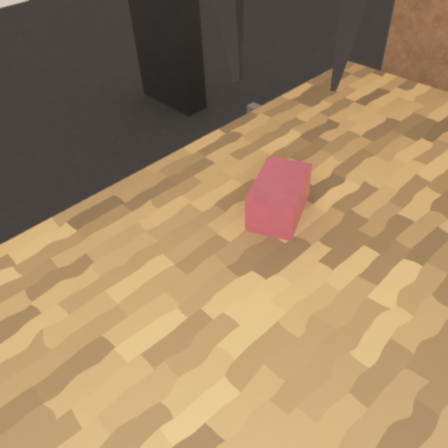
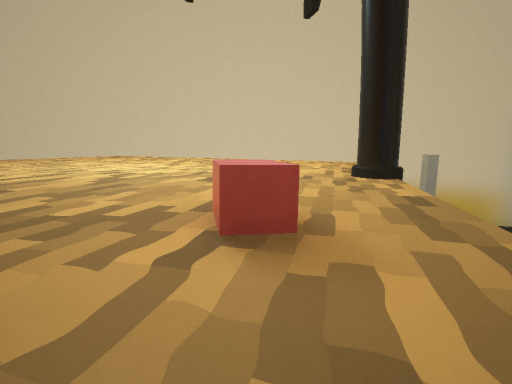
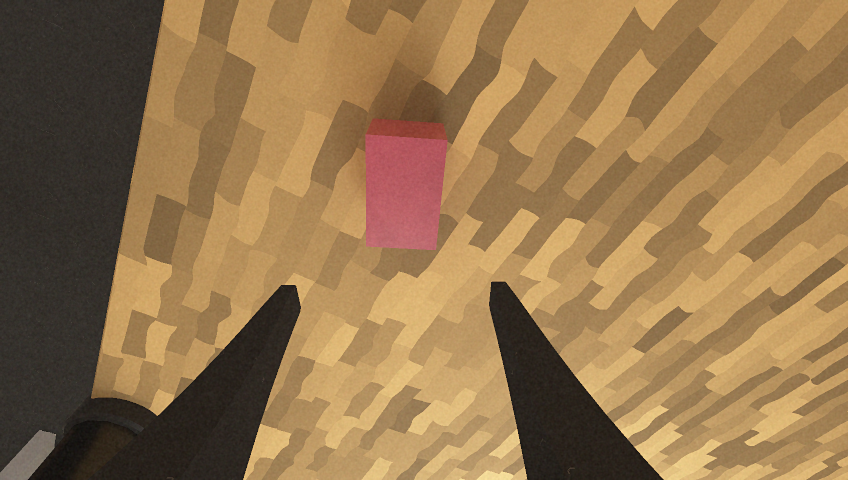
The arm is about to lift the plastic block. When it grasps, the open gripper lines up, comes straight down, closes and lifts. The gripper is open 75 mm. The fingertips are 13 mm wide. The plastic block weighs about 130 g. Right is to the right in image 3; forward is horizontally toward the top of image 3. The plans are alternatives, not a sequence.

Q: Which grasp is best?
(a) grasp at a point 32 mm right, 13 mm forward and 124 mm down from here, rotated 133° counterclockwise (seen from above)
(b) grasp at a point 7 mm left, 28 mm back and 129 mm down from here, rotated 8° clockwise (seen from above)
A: (b)

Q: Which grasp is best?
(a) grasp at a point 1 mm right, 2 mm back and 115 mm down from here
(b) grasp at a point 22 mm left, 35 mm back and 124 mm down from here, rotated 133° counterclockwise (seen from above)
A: (a)

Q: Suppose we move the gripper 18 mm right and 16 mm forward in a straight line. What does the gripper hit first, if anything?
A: Nothing

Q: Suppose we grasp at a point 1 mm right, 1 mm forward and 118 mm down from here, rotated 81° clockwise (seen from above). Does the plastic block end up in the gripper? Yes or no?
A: No

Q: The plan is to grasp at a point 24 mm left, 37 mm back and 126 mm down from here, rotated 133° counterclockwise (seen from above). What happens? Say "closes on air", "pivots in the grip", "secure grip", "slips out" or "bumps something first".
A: slips out

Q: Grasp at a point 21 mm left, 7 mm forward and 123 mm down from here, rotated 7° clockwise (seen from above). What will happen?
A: A finger hits the plastic block on the way in.
